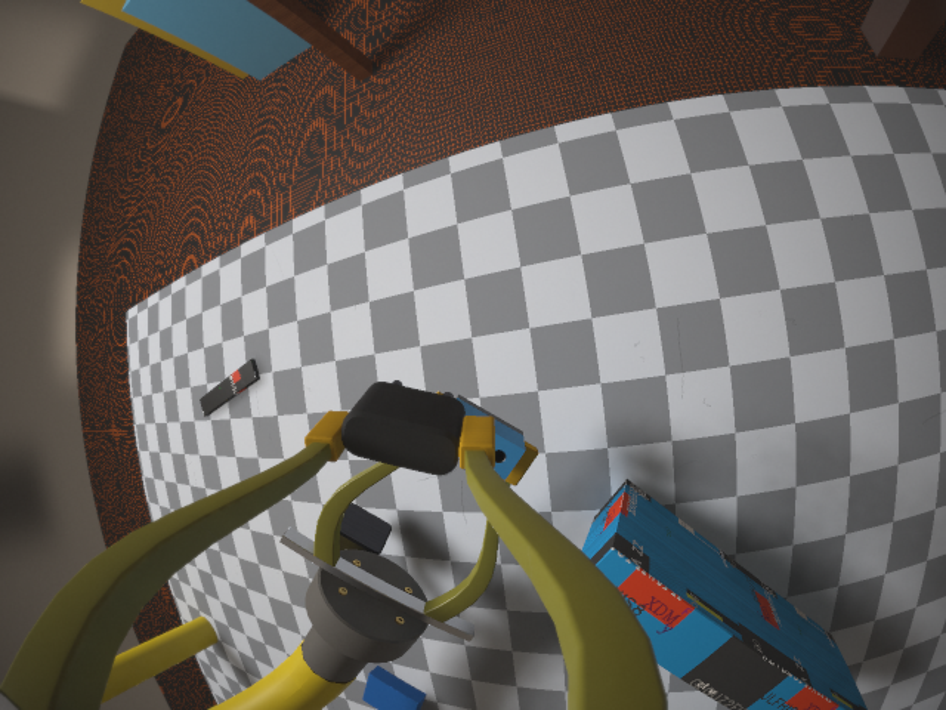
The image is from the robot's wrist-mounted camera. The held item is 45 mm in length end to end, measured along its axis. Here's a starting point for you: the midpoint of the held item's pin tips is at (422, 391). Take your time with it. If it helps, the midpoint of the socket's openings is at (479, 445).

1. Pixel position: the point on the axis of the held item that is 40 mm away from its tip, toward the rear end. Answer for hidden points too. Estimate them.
(401, 438)
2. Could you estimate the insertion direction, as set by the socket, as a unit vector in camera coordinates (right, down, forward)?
[0.06, -0.17, 0.98]
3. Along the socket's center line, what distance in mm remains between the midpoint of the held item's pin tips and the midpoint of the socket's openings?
20.9 mm
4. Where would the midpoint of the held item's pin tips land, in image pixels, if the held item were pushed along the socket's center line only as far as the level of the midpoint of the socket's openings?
(431, 378)
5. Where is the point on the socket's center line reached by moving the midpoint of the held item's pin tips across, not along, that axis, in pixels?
(477, 466)
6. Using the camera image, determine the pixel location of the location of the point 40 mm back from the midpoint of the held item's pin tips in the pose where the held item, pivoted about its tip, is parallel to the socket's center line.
(397, 428)
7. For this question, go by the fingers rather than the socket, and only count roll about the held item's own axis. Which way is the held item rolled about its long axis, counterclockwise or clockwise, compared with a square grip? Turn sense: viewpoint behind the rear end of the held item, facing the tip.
Clockwise
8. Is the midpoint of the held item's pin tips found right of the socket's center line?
No
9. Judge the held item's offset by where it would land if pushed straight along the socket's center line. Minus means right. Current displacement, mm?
28.0 mm
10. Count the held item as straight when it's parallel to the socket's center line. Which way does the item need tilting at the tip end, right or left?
Right
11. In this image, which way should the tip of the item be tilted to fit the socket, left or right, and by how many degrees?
Right, 3 degrees
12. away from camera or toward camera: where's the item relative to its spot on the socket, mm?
toward camera, 21.7 mm
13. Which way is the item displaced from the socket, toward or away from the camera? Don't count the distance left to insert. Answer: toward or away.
toward
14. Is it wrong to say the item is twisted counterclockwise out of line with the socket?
No
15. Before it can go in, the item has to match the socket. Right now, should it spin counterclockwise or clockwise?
clockwise
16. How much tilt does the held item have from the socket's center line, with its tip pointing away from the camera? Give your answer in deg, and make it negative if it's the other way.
-4
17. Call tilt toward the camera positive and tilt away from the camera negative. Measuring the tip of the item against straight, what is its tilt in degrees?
+4°
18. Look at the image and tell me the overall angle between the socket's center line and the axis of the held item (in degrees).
5 degrees
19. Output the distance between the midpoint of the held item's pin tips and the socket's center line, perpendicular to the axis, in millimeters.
35.4 mm
